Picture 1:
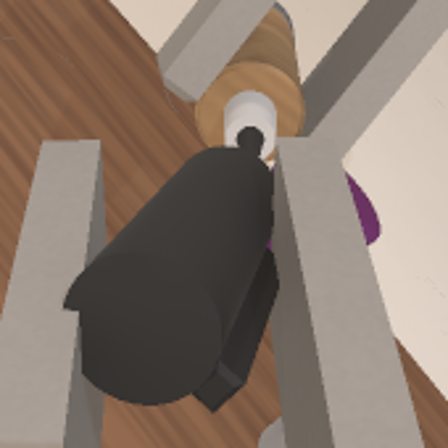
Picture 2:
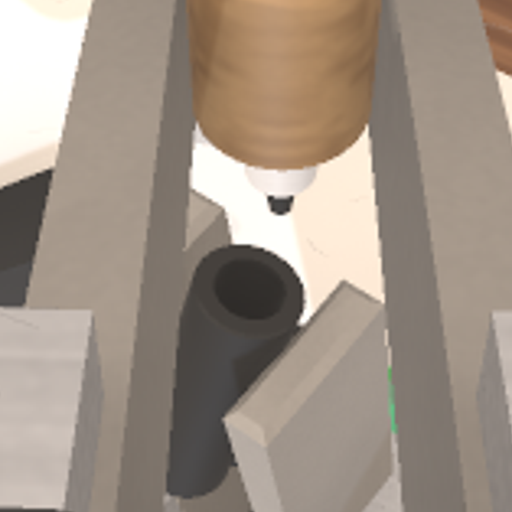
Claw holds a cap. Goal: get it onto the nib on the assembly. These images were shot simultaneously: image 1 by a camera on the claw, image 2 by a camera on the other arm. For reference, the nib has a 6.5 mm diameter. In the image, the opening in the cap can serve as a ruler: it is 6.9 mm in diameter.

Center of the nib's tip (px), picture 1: [250, 156]
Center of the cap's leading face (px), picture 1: [226, 199]
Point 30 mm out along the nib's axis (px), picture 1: [251, 299]
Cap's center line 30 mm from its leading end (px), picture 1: [154, 309]
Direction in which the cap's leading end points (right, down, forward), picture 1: [0.23, -0.31, 0.92]
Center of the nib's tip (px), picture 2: [280, 205]
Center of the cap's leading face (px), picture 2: [250, 288]
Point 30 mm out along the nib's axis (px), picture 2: [277, 378]
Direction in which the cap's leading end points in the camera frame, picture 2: [0.22, -0.69, -0.69]
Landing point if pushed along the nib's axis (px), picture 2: [248, 201]
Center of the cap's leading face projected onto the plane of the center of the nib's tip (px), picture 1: [229, 145]
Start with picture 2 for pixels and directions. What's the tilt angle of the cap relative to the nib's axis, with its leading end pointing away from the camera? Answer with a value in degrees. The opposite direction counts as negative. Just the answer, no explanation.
3
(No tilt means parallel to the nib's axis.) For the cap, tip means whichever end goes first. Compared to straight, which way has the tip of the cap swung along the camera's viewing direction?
Away from the camera
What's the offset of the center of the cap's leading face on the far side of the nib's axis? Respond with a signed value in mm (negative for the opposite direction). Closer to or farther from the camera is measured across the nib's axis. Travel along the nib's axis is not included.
0
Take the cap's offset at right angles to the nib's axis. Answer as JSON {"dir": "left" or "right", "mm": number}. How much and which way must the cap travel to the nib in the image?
{"dir": "right", "mm": 3}
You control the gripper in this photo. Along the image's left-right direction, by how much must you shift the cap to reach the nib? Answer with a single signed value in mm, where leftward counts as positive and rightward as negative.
-3 mm
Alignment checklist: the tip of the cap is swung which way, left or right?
right
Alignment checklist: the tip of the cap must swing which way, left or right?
left
